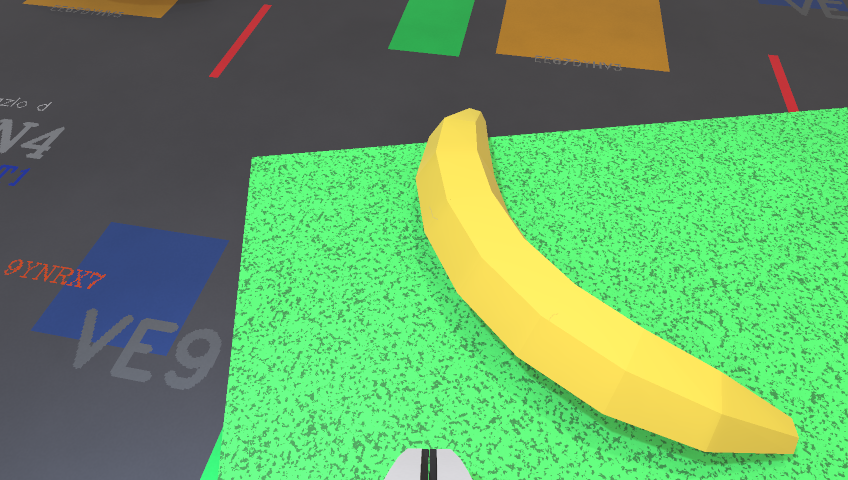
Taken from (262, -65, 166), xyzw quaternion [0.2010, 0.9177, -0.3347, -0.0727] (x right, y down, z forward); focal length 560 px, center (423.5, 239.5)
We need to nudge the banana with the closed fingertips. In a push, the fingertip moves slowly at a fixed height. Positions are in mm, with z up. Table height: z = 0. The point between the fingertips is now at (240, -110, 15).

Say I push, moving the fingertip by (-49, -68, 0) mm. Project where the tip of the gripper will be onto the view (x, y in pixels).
(473, 227)

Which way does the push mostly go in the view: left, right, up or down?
up

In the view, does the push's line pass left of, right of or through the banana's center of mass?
Left of it

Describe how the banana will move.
It slides, and turns clockwise by about 15° (seen from above).
